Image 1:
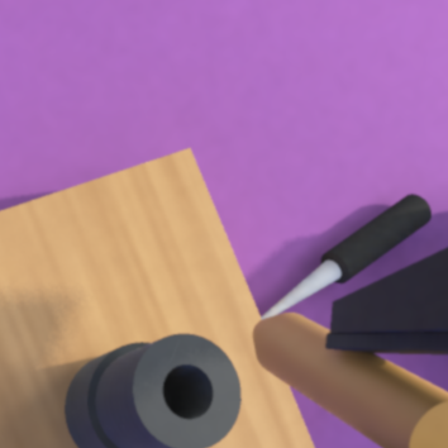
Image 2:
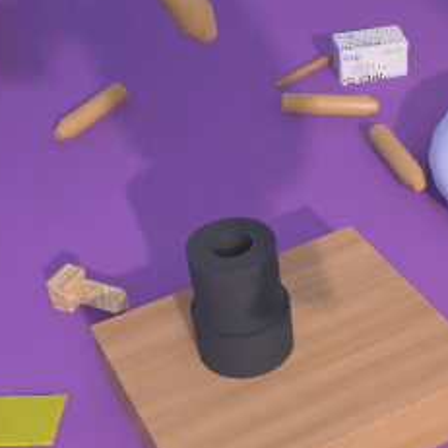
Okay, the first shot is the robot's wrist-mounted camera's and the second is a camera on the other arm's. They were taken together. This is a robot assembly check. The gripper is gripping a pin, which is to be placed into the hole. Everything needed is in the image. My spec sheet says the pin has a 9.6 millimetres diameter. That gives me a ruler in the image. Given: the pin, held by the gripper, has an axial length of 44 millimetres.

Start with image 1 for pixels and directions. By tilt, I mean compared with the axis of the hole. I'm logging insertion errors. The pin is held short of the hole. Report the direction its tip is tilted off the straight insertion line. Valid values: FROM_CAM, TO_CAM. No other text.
FROM_CAM
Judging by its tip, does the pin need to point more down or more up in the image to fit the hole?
down
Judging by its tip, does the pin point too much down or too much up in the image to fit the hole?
up
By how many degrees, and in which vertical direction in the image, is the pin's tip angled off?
25.2° up
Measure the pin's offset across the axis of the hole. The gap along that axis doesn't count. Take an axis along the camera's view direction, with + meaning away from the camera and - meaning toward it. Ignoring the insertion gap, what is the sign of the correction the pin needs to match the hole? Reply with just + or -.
+
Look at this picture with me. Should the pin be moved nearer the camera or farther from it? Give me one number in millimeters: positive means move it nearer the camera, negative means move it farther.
-11.7 mm
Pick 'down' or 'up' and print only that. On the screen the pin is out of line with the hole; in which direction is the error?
up
